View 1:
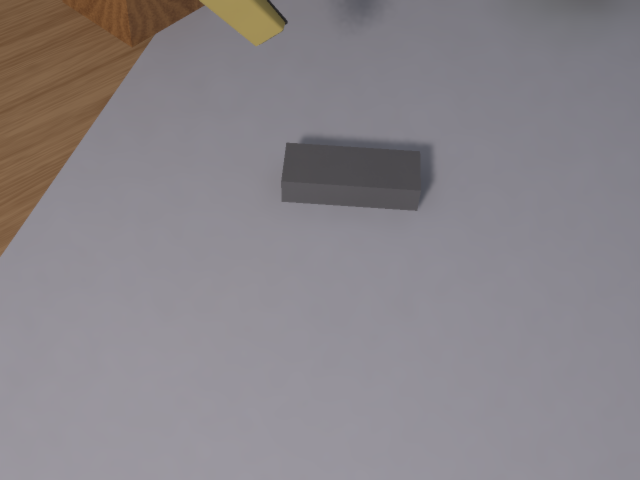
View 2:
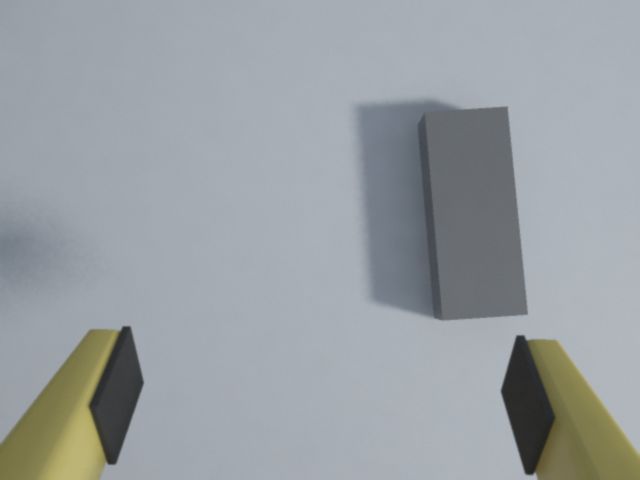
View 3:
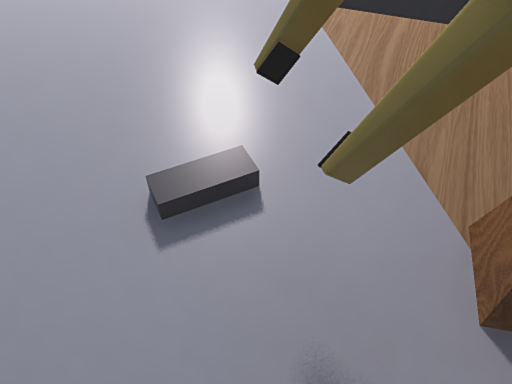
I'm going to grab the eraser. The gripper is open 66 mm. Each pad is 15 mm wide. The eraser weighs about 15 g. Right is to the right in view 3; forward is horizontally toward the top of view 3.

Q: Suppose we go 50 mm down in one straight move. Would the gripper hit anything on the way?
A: No.
